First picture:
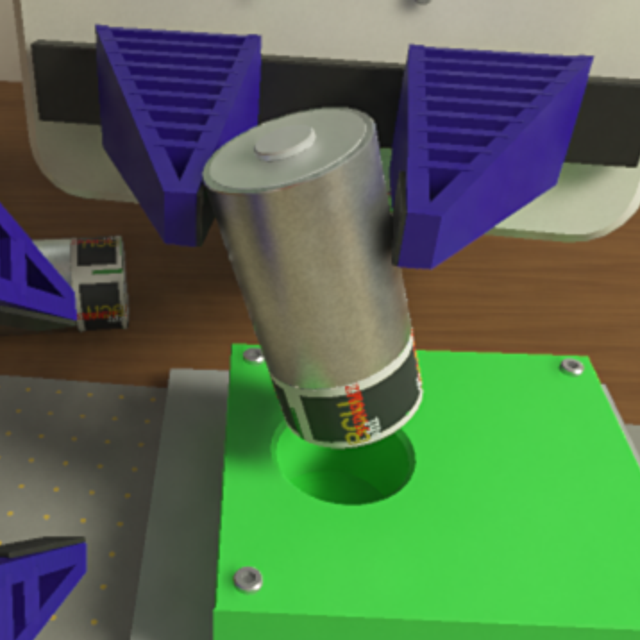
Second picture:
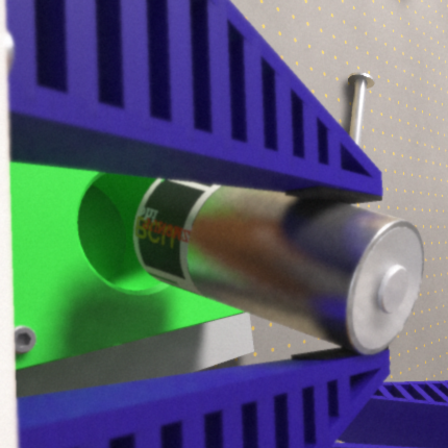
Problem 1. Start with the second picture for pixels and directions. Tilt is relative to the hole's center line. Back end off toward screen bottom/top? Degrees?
Toward screen bottom, 18°

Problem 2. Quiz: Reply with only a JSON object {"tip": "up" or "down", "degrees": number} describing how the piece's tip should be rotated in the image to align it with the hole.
{"tip": "down", "degrees": 18}
